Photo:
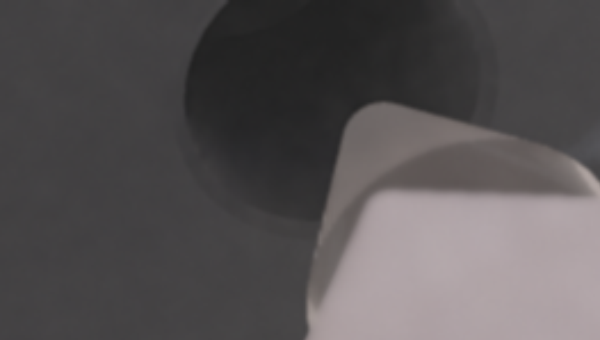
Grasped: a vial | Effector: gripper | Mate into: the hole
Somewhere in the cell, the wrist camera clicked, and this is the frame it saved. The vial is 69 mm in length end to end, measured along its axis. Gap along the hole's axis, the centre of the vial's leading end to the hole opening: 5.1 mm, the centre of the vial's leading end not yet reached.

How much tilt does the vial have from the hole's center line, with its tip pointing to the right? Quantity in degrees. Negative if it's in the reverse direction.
1

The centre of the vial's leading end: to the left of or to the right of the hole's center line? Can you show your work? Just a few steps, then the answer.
Tip at (380, 136), hole at (343, 101)
Gap along the axis ≈ 5.1 mm
Pushed straight in, it lands at (356, 100)
Its miss has a component of 11.4 px to the right
Scale that way ≈ 13.34 px/mm
Offset = 11.4 / 13.34 = 0.9 mm
Answer: right

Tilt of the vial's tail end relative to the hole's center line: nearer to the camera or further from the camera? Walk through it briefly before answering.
If it were straight, the vial would be seen about 37° from end-on
It's seen about 34° from end-on
Its tail end leans 37 - 34 = 3° nearer to the camera, so its tip points further from the camera
Answer: nearer

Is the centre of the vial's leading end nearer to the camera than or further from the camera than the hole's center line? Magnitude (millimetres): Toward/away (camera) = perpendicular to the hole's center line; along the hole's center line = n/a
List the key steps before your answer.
Tip at (380, 136), hole at (343, 101)
Gap along the axis ≈ 5.1 mm
Pushed straight in, it lands at (356, 100)
Its miss has a component of 6.0 px further from the camera
Scale that way ≈ 11.58 px/mm
Offset = 6.0 / 11.58 = 0.5 mm
Answer: 0.5 mm further

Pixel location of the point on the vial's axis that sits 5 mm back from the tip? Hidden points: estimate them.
(402, 171)

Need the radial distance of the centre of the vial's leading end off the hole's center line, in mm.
1.0
